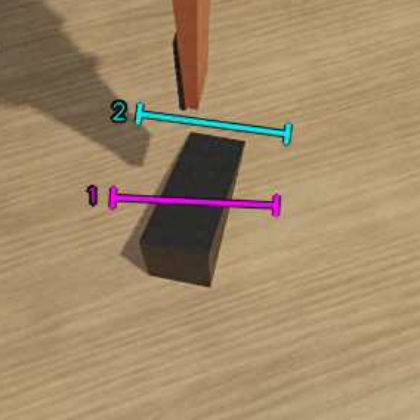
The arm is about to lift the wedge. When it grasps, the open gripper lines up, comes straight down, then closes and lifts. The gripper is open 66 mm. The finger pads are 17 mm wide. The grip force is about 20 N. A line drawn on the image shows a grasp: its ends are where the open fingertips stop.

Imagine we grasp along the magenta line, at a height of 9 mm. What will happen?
It's held firmly, and lifts cleanly.
